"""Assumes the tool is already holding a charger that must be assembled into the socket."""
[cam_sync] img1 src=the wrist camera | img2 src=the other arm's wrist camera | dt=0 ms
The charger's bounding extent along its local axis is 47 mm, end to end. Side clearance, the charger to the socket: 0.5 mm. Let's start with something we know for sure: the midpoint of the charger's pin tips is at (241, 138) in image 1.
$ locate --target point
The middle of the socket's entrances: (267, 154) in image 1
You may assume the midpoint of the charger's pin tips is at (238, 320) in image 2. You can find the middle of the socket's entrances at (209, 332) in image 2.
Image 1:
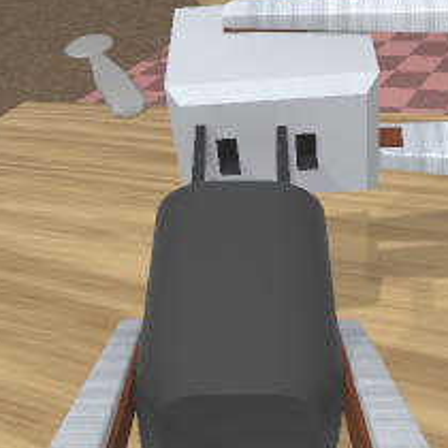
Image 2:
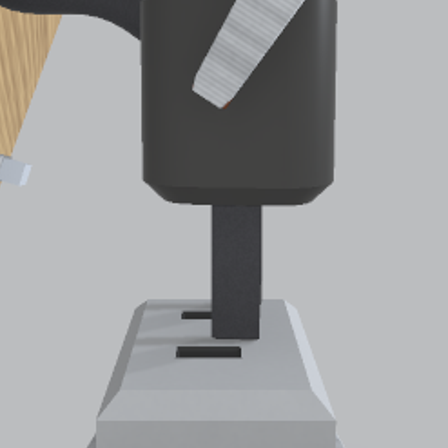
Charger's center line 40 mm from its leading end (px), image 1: (239, 385)
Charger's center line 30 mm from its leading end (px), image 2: (239, 108)
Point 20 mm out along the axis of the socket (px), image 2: (209, 186)
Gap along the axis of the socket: 0.2 mm
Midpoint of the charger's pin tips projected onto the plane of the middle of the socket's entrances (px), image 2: (238, 321)
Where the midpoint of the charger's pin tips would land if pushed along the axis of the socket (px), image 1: (241, 137)
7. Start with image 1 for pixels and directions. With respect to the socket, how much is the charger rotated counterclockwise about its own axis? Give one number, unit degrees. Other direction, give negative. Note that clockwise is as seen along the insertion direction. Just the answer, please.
-5
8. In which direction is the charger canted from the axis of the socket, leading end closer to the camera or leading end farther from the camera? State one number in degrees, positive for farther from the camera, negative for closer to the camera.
0
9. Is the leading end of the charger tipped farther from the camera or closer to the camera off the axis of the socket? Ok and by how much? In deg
0°
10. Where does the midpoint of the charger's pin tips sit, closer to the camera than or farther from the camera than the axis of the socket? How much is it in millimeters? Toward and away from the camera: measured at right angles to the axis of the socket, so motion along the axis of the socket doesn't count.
Closer, 3.8 mm
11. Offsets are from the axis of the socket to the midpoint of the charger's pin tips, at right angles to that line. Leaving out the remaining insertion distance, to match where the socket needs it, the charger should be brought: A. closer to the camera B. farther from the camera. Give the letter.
B
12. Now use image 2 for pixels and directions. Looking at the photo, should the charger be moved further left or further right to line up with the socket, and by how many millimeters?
Further left, 4.1 mm
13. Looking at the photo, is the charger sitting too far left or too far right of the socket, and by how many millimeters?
Too far right, 4.1 mm
